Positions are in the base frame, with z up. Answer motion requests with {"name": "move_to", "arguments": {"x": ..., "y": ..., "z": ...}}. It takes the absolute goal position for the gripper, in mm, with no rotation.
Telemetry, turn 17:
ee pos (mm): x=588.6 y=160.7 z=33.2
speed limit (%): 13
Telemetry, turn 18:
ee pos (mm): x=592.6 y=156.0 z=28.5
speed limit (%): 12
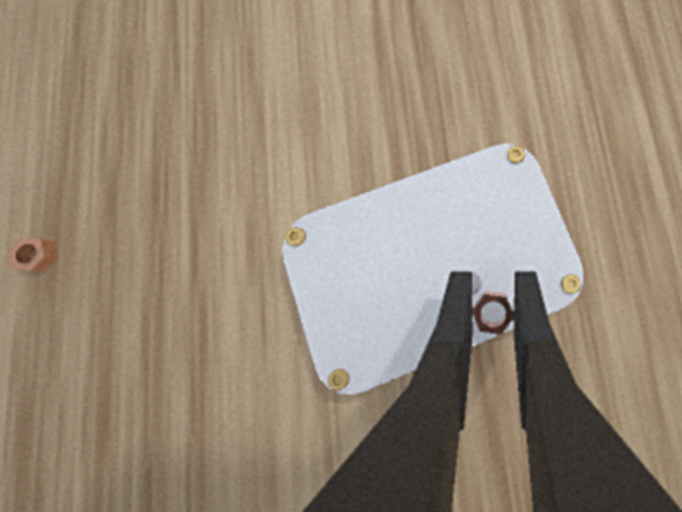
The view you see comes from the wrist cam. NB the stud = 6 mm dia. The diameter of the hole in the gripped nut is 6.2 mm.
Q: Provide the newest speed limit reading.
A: 12%
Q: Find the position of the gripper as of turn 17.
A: x=588.6 y=160.7 z=33.2
